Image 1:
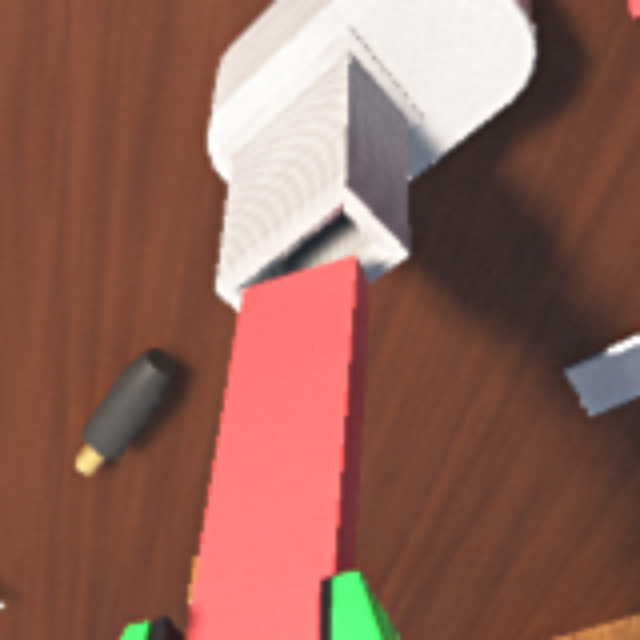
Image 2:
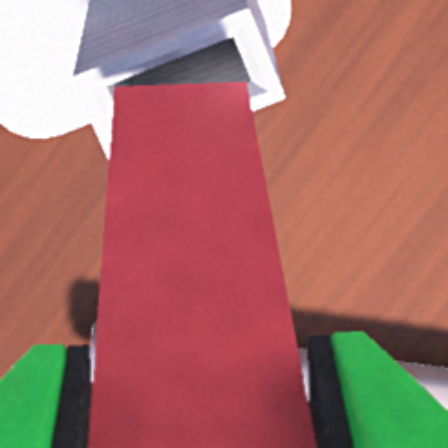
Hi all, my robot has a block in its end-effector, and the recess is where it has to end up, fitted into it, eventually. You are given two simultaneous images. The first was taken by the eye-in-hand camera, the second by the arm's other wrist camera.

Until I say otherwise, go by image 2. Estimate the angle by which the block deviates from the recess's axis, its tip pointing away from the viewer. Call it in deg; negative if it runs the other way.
-3

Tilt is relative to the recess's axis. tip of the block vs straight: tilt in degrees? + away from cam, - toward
-3°

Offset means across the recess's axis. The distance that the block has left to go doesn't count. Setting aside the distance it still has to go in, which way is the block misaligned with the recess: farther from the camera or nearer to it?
Farther

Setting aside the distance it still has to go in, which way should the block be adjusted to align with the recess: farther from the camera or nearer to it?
Nearer

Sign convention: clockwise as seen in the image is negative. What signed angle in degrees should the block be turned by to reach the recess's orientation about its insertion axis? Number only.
21

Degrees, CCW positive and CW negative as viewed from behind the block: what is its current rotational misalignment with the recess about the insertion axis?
-21°

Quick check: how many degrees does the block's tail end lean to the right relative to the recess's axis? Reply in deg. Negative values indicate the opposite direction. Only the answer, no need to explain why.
1

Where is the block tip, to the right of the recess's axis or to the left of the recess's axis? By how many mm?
0 mm

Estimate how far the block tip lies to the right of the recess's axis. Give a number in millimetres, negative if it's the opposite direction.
0
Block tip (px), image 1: (306,288)
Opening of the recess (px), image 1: (310,272)
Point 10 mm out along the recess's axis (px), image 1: (308,316)
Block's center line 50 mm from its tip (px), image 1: (278,536)
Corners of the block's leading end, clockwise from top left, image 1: (243,289), (356,253), (370,287), (259,321)
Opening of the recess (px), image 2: (179,87)
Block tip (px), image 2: (181,103)
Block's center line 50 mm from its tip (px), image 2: (193,315)
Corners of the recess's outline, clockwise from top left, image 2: (105,90), (234,40), (252,85), (125,135)
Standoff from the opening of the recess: 4 mm
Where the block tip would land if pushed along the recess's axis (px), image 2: (180,92)
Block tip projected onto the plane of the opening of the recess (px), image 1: (307,269)

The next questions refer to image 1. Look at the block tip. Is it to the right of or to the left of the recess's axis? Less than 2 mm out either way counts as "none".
none

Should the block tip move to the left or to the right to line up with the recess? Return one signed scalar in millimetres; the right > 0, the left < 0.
0
